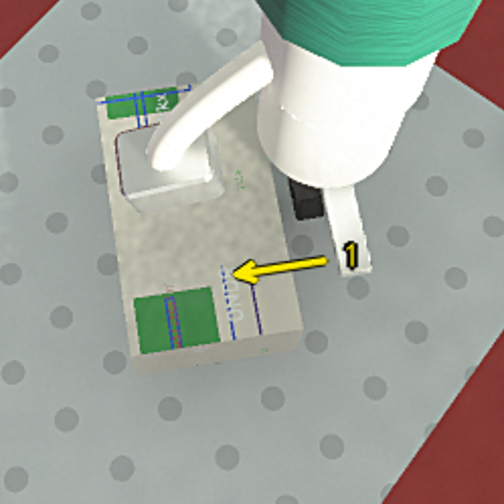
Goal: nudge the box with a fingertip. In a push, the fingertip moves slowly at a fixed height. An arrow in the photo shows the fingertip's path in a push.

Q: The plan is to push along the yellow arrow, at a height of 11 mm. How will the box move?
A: It slides, and turns clockwise by about 15° (seen from above).

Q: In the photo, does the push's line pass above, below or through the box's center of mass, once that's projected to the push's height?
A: Below it

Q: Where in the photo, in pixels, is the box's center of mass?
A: (194, 223)

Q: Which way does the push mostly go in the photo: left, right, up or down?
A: left

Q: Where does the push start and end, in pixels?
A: From (323, 260) to (237, 274)
